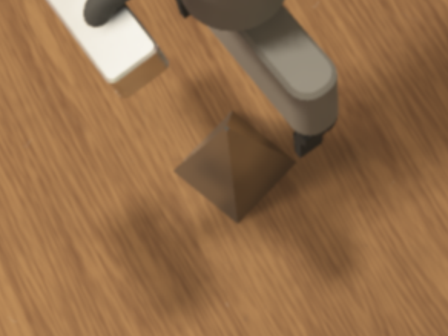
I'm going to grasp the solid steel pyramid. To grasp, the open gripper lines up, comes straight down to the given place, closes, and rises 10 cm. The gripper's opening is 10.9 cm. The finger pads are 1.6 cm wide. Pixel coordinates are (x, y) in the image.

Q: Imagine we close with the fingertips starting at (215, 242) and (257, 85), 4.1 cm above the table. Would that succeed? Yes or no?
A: No
